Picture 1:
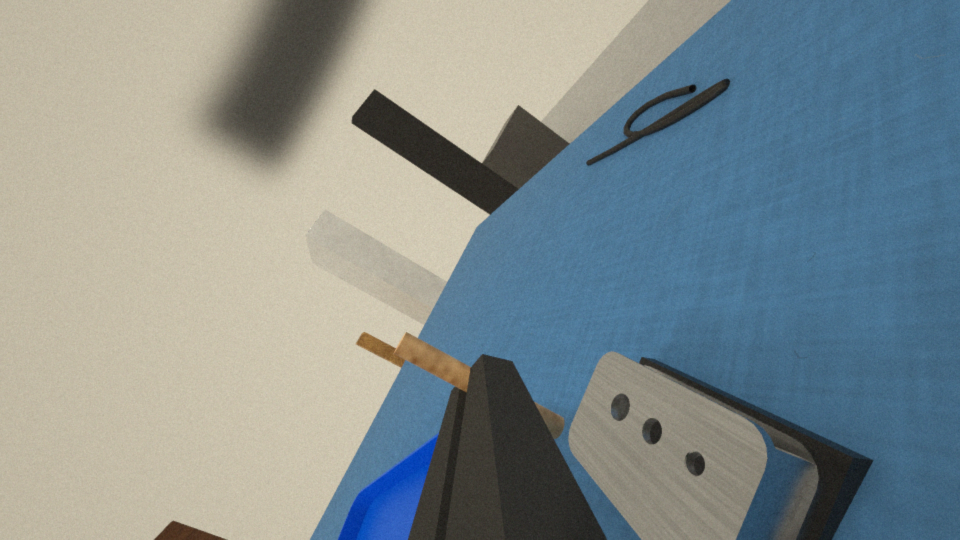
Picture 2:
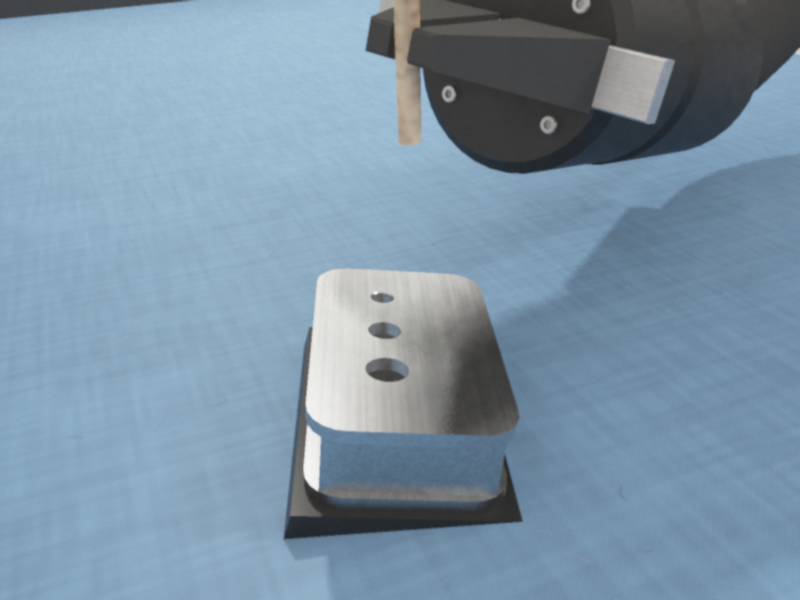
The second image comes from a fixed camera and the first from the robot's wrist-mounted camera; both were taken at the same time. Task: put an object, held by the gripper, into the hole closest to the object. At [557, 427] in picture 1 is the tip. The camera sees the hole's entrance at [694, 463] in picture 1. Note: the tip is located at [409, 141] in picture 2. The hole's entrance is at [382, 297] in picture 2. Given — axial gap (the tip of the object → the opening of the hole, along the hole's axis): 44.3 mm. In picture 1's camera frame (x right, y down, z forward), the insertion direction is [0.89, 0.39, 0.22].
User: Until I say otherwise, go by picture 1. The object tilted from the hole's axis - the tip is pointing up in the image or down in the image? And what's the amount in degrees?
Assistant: 8° down
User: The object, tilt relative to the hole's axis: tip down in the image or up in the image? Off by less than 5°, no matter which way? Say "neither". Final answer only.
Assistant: down
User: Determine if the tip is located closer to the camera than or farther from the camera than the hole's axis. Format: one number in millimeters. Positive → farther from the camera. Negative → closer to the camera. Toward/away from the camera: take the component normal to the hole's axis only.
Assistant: 1.6
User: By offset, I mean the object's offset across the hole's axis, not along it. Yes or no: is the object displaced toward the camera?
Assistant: No
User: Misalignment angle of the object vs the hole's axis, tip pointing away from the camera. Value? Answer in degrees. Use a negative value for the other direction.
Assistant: -2
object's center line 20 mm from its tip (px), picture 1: [492, 392]
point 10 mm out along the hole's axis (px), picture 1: [667, 453]
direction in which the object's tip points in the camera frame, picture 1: [0.85, 0.51, 0.14]
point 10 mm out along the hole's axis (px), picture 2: [385, 264]
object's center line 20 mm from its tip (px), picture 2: [407, 59]
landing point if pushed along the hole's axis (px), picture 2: [395, 298]
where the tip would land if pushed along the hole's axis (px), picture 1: [687, 473]
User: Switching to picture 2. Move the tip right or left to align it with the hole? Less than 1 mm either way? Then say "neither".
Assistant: left
